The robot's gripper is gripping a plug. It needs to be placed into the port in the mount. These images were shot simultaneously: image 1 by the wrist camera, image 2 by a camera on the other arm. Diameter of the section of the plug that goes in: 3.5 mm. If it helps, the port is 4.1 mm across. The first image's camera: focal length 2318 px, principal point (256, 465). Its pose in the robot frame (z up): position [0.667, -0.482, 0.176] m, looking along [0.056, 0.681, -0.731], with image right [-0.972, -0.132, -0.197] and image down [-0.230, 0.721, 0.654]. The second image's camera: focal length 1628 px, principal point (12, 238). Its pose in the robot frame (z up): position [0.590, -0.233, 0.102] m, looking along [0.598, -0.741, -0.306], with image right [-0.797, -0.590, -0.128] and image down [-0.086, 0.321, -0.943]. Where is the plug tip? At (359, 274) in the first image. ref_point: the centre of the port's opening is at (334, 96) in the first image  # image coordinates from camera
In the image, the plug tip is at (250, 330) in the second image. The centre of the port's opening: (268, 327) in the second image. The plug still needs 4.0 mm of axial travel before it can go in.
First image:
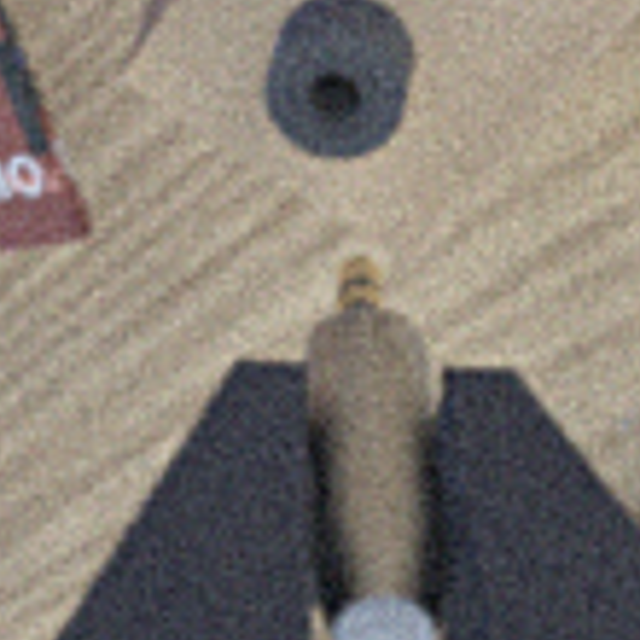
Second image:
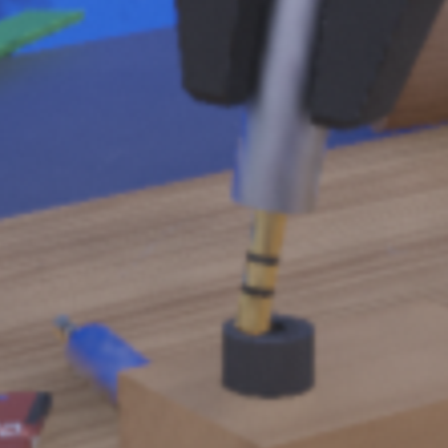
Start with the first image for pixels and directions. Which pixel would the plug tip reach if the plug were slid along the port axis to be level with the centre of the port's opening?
(364, 247)
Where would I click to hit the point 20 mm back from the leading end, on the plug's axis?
(367, 403)
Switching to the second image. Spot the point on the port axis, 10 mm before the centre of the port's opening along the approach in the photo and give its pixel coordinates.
(268, 243)
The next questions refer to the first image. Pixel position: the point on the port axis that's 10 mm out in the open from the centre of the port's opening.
(318, 162)
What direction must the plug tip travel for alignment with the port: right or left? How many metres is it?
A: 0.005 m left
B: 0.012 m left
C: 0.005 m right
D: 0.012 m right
A
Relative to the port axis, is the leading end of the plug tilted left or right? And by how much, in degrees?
7° left
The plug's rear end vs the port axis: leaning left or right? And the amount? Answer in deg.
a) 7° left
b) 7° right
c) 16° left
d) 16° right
b
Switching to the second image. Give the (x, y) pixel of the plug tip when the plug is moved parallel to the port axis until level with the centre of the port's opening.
(250, 365)
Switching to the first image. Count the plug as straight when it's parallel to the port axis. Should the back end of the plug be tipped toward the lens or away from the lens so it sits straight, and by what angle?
Away from the lens, 7°
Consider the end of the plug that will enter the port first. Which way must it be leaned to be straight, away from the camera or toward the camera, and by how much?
Toward the camera, 7°
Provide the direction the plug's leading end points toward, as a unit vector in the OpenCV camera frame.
[0.01, -0.51, 0.86]
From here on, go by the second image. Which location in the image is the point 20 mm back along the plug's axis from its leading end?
(281, 147)
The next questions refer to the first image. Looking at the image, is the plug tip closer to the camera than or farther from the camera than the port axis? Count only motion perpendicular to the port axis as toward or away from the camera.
farther
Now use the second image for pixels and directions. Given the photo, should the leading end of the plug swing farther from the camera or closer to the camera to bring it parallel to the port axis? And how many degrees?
3° farther
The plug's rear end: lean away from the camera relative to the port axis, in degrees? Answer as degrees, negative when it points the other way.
3
